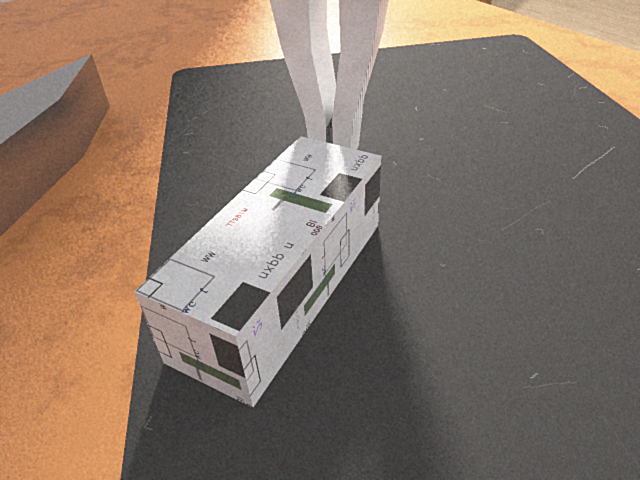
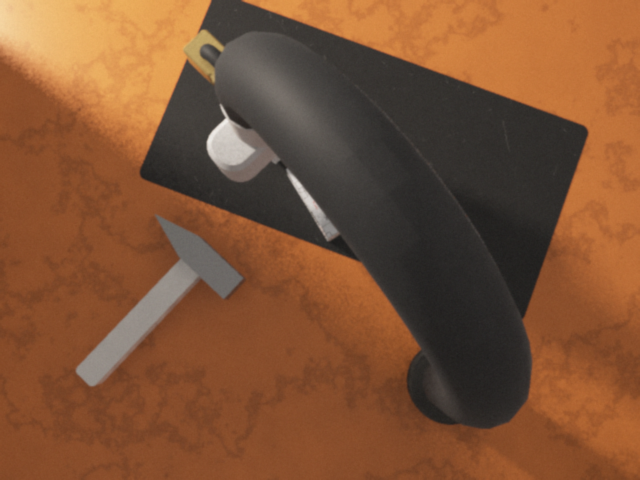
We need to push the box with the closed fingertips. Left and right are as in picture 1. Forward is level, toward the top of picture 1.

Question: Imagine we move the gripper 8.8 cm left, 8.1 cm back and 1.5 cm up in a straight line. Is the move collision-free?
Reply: No.
